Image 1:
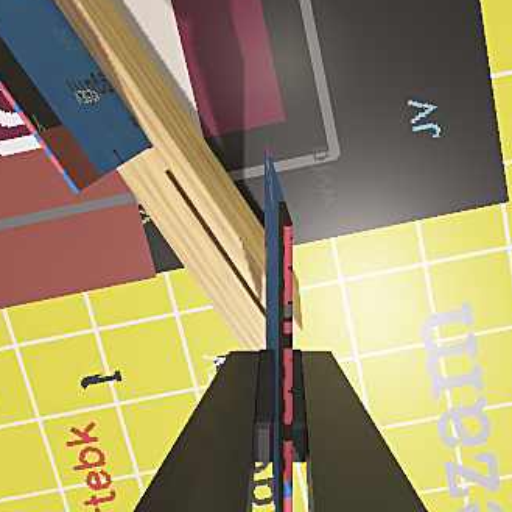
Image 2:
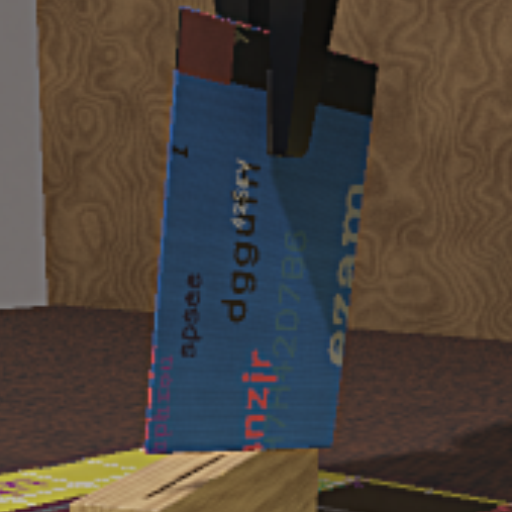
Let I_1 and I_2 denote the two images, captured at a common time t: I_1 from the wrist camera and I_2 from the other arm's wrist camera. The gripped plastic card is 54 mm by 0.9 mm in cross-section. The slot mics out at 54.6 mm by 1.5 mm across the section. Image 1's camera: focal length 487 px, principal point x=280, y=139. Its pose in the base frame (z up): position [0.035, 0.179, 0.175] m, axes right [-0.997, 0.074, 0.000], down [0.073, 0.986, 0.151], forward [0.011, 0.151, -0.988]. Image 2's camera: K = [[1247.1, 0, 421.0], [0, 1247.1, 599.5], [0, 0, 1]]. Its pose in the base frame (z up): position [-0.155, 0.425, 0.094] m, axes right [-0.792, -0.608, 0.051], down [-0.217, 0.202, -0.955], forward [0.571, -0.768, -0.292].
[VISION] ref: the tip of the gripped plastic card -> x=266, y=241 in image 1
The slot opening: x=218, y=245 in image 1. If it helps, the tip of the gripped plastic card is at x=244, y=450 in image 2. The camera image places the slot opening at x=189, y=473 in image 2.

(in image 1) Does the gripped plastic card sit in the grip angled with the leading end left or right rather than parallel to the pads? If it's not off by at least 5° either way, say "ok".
ok
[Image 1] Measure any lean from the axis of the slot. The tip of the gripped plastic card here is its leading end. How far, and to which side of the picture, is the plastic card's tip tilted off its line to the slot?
2° to the left
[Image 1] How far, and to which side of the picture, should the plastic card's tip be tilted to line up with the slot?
2° to the right
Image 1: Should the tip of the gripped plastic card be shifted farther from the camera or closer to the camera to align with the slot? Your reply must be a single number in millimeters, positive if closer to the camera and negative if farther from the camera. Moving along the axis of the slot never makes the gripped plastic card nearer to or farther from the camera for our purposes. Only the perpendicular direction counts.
-7
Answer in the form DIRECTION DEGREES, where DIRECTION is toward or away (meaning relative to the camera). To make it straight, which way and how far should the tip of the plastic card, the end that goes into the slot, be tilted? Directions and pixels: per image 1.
toward 5
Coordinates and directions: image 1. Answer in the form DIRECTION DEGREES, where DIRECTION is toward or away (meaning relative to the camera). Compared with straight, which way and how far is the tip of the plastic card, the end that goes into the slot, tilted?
away 5
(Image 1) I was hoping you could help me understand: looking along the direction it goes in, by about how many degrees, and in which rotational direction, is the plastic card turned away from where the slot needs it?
33° clockwise
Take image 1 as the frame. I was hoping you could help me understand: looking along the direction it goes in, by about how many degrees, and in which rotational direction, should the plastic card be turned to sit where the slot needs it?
33° counterclockwise
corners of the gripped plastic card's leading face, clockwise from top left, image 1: x=264, y=151, x=267, y=151, x=268, y=328, x=265, y=329
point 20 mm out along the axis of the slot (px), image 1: x=208, y=274
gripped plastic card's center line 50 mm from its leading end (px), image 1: x=274, y=320
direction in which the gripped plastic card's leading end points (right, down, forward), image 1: [-0.06, -0.08, 1.00]
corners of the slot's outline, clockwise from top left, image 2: x=143, y=496, x=221, y=453, x=227, y=454, x=150, y=497
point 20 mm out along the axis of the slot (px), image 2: x=188, y=386
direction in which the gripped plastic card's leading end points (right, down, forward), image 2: [-0.14, 0.95, 0.27]
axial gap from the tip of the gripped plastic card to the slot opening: 7 mm
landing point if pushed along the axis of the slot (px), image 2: x=244, y=482
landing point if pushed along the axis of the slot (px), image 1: x=267, y=232
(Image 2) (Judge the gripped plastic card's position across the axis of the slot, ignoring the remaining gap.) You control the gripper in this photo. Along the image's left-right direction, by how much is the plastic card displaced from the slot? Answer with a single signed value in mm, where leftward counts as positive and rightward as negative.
-12 mm
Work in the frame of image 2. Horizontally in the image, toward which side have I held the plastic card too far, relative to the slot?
The right.
